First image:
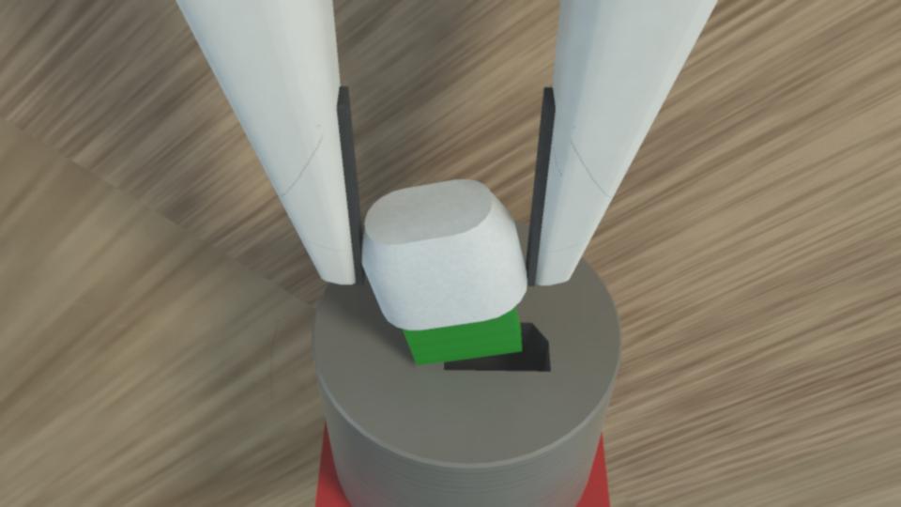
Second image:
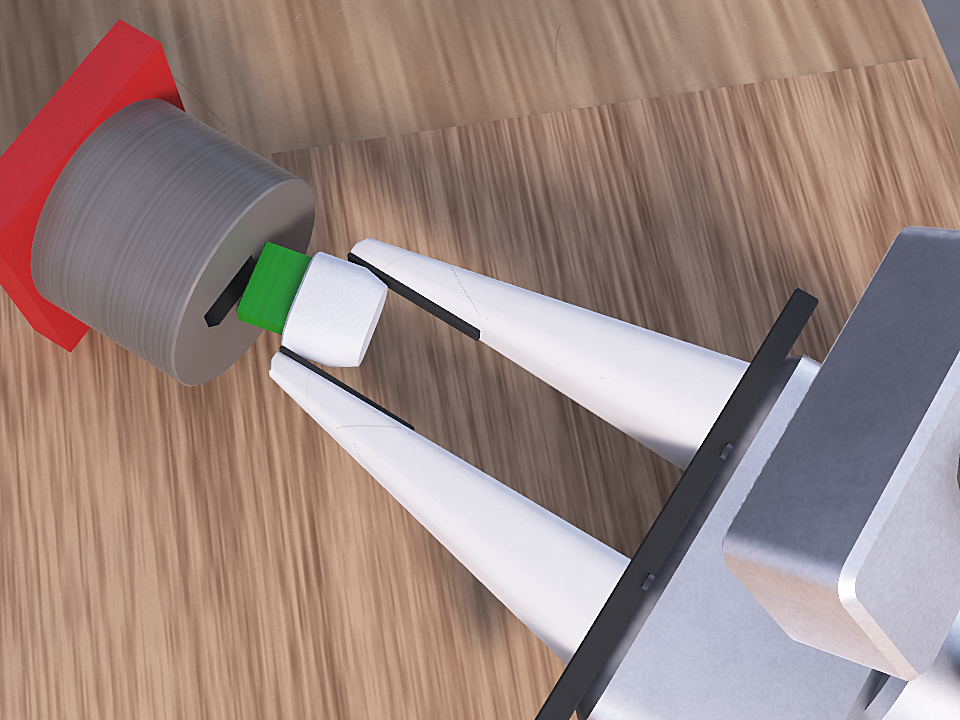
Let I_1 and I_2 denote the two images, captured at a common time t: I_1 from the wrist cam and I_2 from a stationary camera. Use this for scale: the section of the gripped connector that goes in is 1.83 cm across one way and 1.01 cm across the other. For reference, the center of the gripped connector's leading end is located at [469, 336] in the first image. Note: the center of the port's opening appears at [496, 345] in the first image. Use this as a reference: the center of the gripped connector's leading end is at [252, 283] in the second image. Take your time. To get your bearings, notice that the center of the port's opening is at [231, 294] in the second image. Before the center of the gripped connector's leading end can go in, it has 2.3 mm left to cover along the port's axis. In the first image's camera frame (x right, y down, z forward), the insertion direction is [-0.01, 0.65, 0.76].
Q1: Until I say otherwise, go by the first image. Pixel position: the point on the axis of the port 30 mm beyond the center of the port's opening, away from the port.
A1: [505, 232]
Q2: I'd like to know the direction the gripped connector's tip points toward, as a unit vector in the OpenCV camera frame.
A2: [0.23, 0.71, 0.67]
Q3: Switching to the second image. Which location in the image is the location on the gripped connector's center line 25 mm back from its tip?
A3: [353, 319]
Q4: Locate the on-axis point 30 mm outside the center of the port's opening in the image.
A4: [338, 358]
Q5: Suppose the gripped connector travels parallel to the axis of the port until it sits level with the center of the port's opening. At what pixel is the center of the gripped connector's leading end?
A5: [244, 278]
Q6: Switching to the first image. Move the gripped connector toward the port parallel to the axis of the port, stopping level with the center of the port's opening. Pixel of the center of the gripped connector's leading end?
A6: [468, 344]
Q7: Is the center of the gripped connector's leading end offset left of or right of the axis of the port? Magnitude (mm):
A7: Left, 4.9 mm
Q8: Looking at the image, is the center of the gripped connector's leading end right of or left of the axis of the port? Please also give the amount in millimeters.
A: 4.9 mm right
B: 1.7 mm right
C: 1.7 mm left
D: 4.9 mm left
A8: D
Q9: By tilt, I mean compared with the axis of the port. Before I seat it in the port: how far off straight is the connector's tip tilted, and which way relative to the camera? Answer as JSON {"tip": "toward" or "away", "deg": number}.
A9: {"tip": "toward", "deg": 5}
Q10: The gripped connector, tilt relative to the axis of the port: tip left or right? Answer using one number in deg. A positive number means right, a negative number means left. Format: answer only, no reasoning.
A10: +14
